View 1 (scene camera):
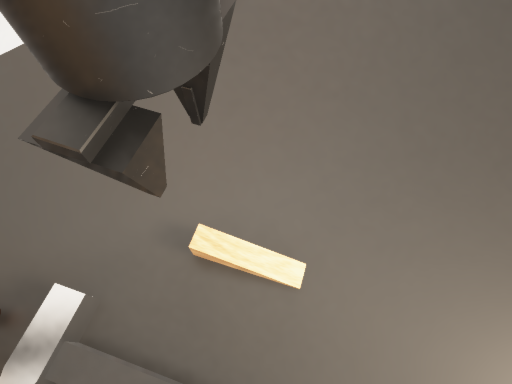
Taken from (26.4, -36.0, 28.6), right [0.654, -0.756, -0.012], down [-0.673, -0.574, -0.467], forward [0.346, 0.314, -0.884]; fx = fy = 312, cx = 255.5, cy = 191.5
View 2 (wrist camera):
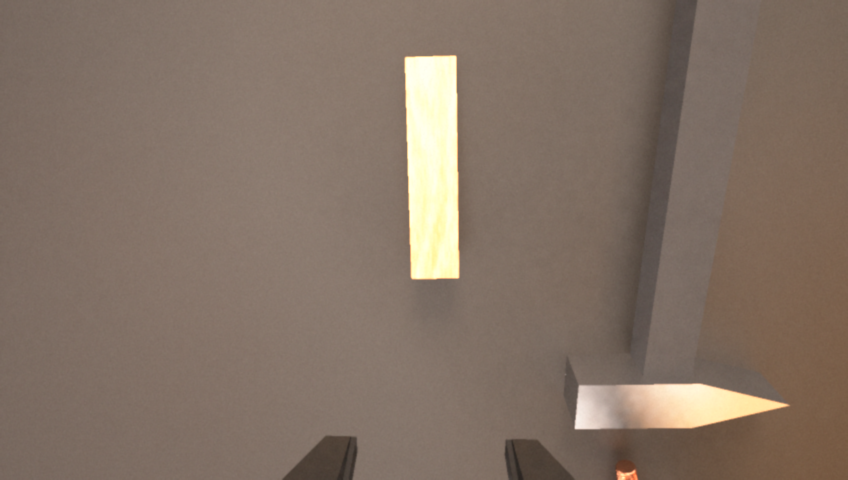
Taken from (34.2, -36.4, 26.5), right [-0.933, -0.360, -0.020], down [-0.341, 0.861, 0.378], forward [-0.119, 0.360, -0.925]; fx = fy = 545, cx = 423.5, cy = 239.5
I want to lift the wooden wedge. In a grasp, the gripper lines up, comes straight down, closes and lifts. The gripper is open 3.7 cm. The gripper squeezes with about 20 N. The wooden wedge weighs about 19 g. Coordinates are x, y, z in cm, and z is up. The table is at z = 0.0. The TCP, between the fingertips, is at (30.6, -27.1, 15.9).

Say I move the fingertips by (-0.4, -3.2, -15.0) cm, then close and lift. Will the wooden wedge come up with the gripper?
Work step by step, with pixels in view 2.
Open fingertips: (426, 174) and (502, 175)
Their height above the table: 0.9 cm
Way in: a finger hits the wooden wedge at (425, 181).
Answer: No
